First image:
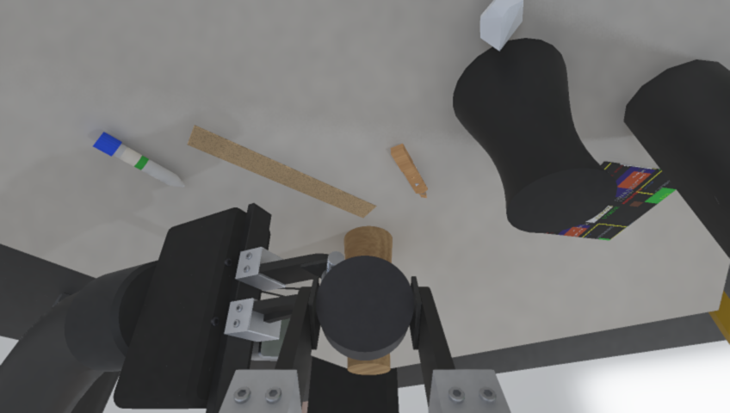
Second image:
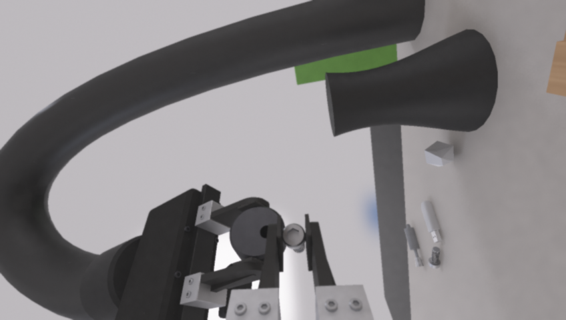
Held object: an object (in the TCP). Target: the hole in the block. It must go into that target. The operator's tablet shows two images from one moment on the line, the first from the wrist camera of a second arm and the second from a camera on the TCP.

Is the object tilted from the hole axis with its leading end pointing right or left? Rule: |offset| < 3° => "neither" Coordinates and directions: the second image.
Right
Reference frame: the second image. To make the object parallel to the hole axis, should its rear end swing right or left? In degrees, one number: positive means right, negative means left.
5
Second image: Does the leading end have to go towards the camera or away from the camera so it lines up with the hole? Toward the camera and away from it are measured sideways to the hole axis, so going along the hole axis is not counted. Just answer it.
Away
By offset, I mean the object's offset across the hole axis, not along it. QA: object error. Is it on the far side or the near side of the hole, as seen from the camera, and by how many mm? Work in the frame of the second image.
Near side, 16.2 mm
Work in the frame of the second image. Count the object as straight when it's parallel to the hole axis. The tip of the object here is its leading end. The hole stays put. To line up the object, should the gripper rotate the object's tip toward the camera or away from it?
Rotate the tip 7° toward the camera.
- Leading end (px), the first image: (336, 258)
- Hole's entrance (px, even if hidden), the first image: (361, 298)
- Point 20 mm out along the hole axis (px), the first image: (361, 312)
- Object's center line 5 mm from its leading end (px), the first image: (335, 263)
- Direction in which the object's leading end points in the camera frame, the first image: [0.13, -0.61, -0.78]
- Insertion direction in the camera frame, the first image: [0.00, -0.56, -0.83]
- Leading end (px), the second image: (298, 246)
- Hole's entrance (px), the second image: (266, 231)
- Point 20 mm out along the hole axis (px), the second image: (261, 217)
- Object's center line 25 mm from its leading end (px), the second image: (293, 235)
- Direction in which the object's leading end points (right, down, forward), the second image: [0.16, 0.50, 0.85]
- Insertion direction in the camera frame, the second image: [0.11, 0.62, 0.78]
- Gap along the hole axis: 2.1 mm
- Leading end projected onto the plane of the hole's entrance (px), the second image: (299, 247)
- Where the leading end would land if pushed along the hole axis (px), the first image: (335, 256)
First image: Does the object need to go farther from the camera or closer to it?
Closer to the camera, by 21.5 mm.
